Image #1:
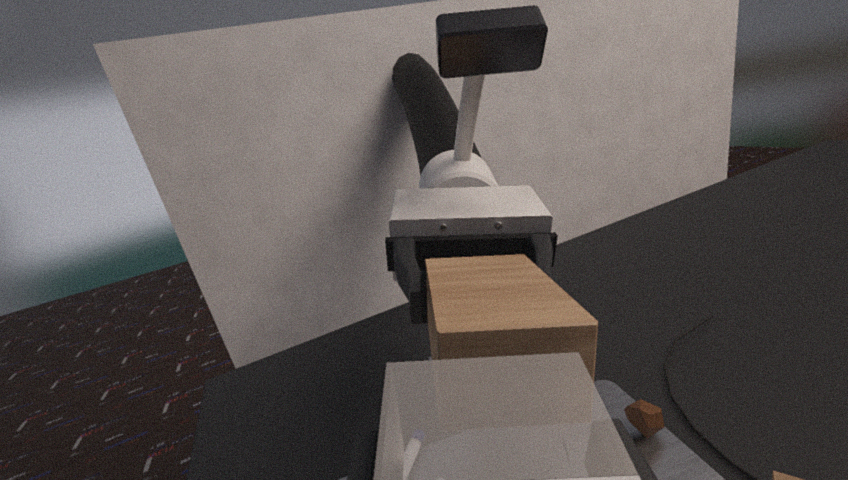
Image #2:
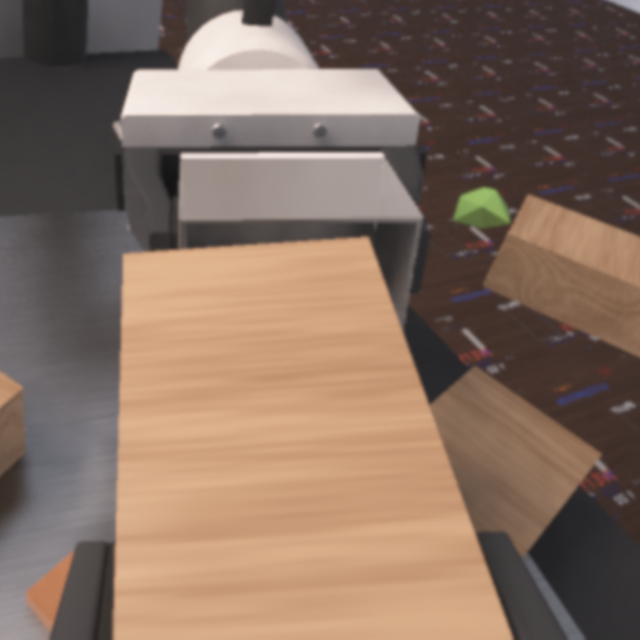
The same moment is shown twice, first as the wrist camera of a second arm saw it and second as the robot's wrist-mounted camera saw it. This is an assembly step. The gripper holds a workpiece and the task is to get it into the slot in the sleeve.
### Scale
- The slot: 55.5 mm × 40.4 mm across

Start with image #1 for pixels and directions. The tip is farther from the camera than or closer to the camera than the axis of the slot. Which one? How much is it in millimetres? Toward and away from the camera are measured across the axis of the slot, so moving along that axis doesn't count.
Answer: 0.6 mm closer
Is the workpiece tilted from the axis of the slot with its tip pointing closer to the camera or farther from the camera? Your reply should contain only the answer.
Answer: closer
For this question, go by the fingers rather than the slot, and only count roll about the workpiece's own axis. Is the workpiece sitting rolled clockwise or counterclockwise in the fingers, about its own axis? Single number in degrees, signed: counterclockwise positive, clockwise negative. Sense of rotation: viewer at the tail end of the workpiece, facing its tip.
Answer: -0.4
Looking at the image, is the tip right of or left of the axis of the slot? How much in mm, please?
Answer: 13.5 mm right
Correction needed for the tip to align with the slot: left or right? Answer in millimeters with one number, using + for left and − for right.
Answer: 13.5
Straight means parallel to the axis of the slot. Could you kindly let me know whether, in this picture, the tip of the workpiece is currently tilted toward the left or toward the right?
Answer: The tip is tilted toward the right.
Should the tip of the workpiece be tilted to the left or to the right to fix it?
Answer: The tip should be tilted to the left.
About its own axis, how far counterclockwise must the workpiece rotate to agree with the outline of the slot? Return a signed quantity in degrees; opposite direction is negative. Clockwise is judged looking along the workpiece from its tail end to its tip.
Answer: -2.4
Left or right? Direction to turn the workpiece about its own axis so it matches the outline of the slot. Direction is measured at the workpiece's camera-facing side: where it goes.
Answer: left
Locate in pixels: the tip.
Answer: (517, 379)
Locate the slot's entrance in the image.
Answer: (481, 405)
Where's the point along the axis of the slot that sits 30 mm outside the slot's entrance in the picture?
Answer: (471, 341)
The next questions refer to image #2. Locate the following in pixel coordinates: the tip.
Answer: (244, 301)
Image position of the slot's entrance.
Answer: (294, 293)
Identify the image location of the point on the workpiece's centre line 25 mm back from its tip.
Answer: (257, 390)
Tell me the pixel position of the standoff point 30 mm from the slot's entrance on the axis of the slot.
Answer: (313, 372)
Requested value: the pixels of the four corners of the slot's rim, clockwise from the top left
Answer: (183, 223), (416, 222), (394, 357), (185, 357)
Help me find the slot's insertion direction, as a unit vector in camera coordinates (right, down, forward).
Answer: [0.01, -0.47, 0.88]
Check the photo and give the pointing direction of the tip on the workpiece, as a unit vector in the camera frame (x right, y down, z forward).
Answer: [-0.05, -0.67, 0.74]
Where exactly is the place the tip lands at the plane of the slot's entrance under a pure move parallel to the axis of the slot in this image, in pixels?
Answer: (242, 284)
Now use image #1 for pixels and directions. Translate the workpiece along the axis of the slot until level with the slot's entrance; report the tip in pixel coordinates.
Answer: (522, 397)
